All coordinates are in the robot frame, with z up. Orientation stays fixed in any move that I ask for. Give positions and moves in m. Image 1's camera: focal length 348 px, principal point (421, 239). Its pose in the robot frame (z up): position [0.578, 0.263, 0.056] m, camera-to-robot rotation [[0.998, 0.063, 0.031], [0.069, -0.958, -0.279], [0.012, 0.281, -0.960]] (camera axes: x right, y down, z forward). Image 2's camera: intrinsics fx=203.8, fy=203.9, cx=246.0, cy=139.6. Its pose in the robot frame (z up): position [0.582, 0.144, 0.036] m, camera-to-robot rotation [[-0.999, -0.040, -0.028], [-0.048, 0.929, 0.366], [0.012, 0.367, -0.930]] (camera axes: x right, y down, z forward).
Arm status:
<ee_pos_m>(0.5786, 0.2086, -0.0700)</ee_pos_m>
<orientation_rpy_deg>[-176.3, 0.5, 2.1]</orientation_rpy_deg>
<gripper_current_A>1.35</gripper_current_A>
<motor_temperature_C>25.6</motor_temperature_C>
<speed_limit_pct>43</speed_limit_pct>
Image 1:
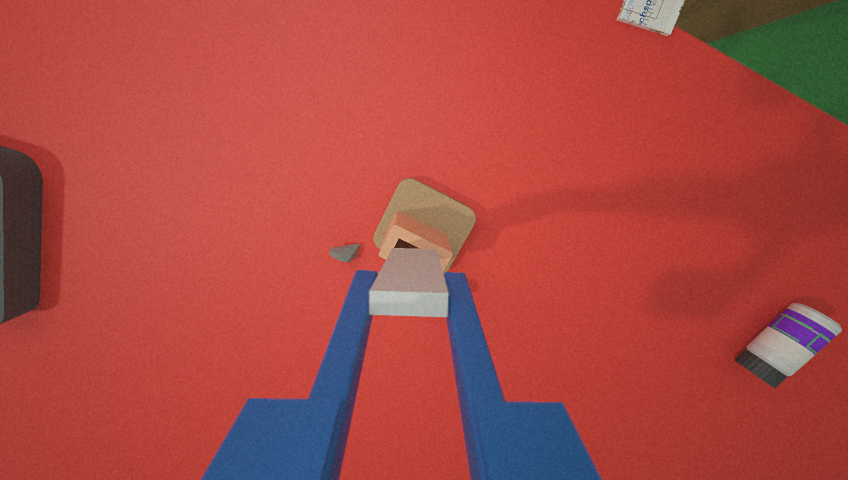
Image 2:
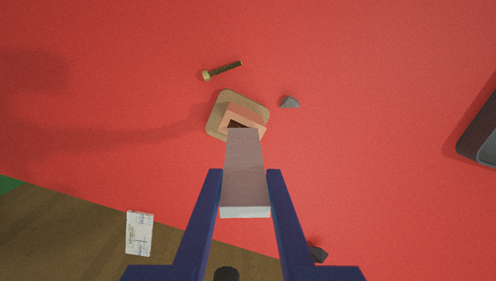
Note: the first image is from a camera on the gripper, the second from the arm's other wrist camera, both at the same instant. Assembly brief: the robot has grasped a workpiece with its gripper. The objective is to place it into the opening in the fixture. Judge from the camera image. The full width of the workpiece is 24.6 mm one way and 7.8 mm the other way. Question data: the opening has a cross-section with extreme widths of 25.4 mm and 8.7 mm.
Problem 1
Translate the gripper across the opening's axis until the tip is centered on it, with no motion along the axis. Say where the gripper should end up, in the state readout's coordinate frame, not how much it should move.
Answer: (0.5793, 0.2078, -0.0700)

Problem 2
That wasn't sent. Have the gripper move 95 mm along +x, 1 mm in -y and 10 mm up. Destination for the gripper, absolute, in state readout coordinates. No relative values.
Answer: (0.6736, 0.2076, -0.0600)
